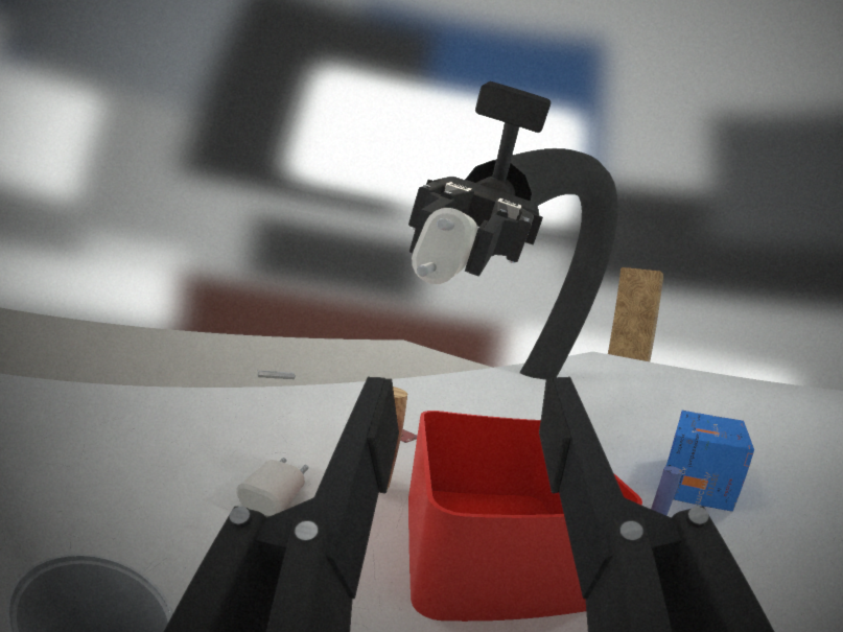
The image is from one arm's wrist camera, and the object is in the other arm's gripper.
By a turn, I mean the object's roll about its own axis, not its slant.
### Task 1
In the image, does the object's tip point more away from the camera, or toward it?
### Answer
Toward
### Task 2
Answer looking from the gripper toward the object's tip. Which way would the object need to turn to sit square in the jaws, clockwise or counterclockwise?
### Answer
Clockwise
